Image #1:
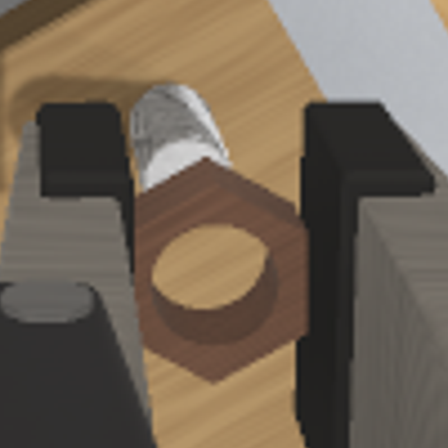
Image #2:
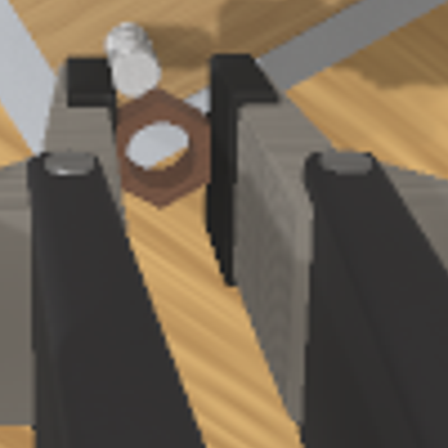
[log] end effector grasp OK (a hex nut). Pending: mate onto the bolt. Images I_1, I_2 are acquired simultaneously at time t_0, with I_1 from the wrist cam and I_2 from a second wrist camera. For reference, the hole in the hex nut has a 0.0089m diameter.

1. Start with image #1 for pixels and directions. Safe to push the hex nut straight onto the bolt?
Not yet. Move the hex nut 2 mm away from the camera. Then slide it straight on.
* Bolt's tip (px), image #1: (187, 181)
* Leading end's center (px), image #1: (204, 251)
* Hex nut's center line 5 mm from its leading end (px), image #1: (212, 276)
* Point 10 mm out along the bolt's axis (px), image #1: (199, 222)
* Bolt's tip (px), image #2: (136, 74)
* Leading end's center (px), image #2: (155, 137)
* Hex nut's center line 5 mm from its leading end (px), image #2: (159, 151)
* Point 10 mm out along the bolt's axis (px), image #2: (141, 94)
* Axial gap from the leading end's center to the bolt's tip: 22 mm
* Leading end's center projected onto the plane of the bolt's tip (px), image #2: (140, 87)
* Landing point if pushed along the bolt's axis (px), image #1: (178, 158)
